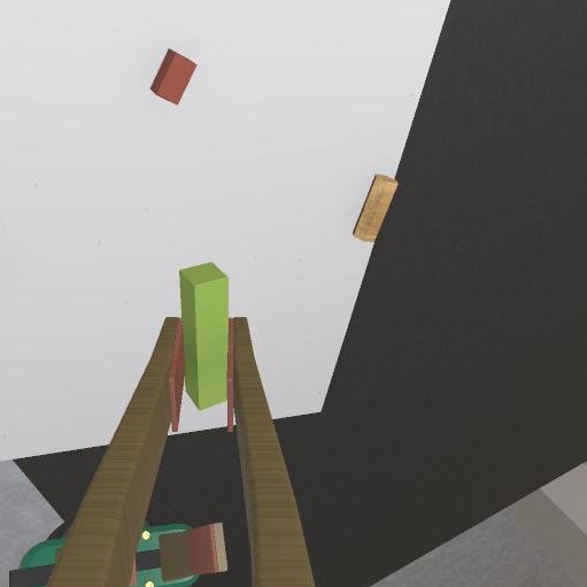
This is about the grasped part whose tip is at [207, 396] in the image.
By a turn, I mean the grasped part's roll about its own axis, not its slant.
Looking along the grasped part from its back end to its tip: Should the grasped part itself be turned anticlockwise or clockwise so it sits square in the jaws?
Clockwise
